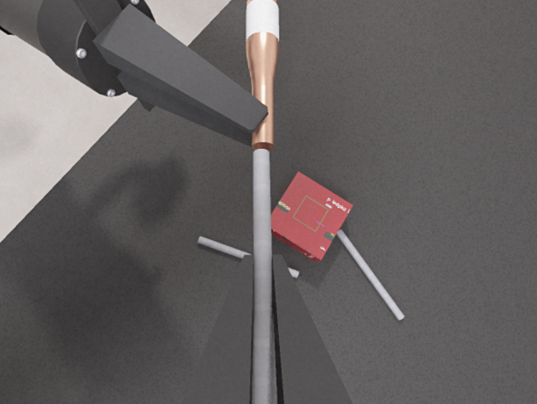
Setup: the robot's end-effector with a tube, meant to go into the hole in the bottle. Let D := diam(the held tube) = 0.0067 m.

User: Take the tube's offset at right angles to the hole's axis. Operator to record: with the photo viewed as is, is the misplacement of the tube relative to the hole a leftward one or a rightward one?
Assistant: Leftward
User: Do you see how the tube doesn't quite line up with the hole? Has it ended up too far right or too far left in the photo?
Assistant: It's ended up too far left.
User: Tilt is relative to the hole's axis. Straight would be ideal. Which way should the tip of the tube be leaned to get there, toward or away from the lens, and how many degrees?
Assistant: Toward the lens, 7.9°
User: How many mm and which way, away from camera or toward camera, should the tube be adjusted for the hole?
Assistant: 28.4 mm away from the camera.
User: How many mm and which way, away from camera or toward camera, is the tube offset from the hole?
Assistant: 28.4 mm toward the camera.
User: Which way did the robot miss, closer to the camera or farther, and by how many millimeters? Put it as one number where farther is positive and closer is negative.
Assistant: -28.4 mm
